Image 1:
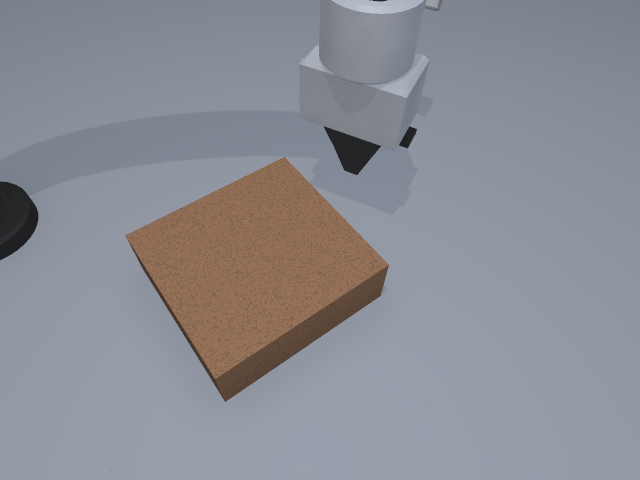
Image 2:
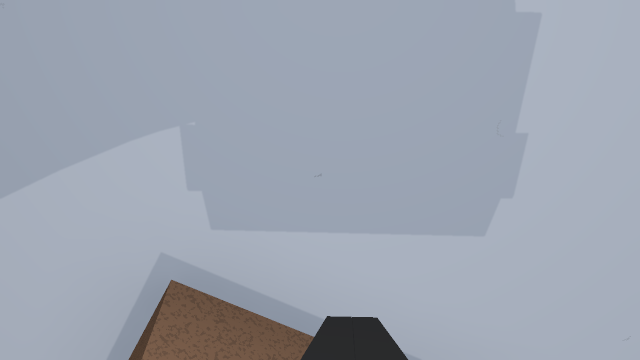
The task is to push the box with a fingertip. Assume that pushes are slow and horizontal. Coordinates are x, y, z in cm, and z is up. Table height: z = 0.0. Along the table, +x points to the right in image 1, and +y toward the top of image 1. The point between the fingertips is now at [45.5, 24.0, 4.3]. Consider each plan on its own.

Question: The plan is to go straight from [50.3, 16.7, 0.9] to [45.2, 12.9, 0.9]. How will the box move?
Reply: It slides, and turns clockwise by about 10° (seen from above).

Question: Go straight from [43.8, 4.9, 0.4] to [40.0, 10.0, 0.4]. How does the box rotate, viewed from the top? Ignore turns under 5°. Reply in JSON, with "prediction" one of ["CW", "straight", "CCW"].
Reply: {"prediction": "straight"}
